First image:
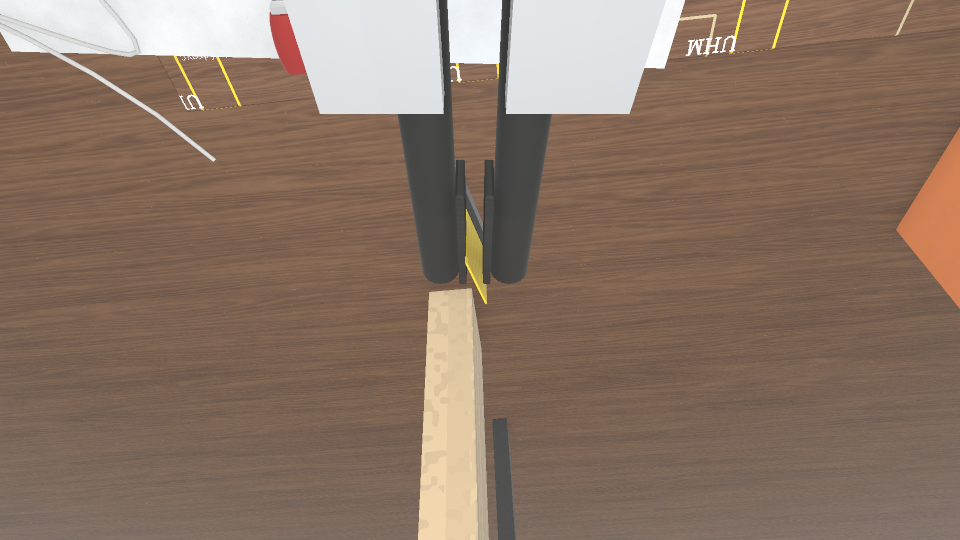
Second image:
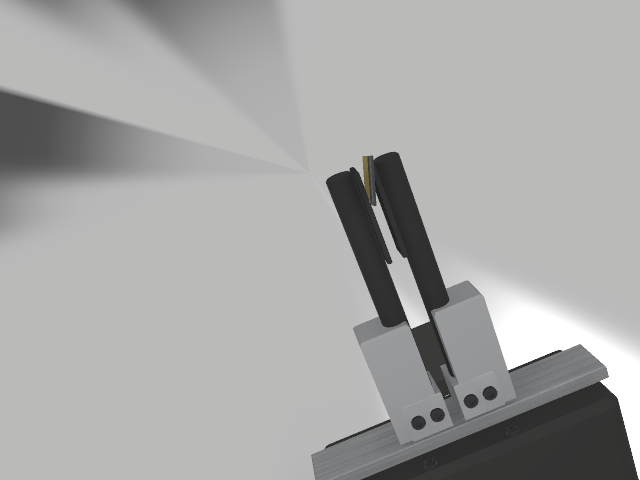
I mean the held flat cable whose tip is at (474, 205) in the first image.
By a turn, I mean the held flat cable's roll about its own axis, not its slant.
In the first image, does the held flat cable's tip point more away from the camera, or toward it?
Away
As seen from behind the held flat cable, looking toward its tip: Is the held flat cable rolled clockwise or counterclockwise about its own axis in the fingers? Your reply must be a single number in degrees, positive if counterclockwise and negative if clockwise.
18
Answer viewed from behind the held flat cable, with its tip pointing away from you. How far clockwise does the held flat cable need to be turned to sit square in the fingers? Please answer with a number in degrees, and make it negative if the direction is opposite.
18
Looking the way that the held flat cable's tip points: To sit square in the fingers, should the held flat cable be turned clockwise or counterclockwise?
Clockwise
